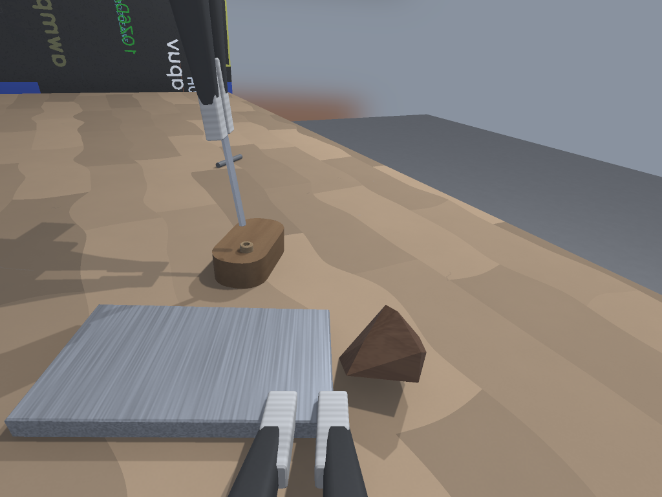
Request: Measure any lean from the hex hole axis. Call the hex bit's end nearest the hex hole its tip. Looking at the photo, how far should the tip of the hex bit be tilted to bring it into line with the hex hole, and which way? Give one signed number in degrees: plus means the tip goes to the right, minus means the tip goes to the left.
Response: -7°
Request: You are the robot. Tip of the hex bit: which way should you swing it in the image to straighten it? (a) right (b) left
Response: b
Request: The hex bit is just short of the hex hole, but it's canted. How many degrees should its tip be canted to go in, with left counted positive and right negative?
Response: +7°
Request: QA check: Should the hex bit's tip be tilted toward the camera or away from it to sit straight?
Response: The tip should be tilted 6° away from the camera.
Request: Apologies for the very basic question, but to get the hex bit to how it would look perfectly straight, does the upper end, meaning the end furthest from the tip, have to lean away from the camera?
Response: No
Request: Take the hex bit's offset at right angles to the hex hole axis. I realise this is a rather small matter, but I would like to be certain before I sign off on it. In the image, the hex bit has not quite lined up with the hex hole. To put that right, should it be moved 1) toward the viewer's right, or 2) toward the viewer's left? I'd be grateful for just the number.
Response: 1
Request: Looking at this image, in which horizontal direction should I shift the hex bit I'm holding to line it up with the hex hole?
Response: To the right.
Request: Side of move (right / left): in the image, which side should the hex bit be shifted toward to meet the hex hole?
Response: Right
